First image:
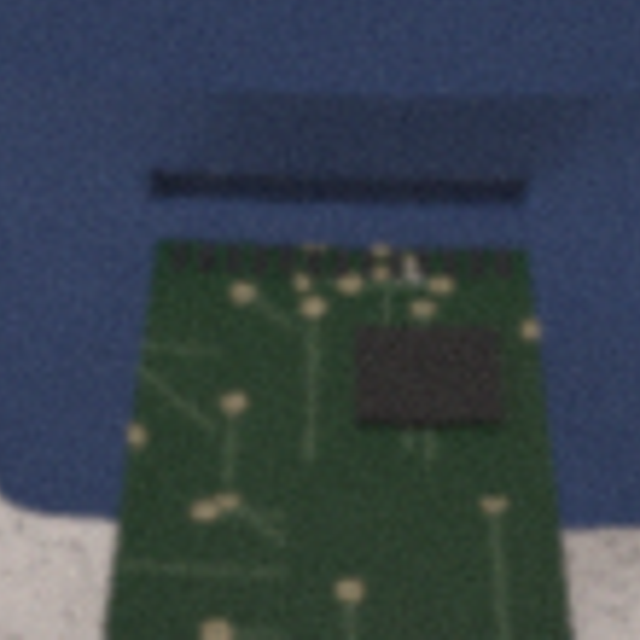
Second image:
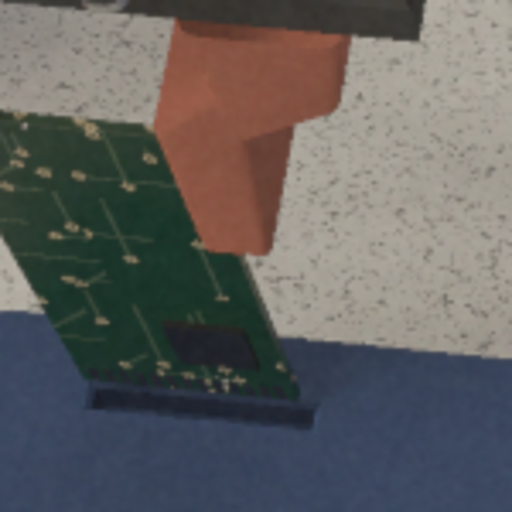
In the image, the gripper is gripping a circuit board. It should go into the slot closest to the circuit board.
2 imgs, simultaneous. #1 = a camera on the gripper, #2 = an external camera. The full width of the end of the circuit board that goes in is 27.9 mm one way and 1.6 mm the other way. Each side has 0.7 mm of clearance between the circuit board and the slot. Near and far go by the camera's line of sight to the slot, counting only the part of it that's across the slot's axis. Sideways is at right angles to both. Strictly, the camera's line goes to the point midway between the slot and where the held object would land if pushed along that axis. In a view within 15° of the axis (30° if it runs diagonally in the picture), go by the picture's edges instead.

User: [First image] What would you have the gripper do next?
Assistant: It's lined up and straight, so guide it straight in.
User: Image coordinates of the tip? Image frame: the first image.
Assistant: (342, 251)
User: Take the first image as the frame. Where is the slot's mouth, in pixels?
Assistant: (340, 197)
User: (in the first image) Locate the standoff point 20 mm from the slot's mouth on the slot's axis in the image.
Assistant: (338, 372)
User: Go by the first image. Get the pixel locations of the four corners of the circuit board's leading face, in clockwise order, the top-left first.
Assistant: (156, 235), (527, 244), (526, 258), (157, 249)
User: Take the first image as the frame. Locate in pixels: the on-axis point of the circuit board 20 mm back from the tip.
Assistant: (340, 437)
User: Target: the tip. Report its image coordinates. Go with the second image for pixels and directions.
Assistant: (192, 385)
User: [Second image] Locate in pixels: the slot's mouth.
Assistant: (202, 406)
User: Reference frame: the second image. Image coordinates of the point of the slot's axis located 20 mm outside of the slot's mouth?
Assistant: (167, 336)
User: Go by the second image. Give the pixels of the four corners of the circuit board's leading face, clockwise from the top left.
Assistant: (86, 369), (300, 390), (298, 401), (84, 380)
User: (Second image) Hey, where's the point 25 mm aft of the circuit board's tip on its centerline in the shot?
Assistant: (146, 292)
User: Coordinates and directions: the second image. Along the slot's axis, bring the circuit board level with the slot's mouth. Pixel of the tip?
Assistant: (203, 407)
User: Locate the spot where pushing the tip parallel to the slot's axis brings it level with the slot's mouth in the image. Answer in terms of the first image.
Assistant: (342, 198)
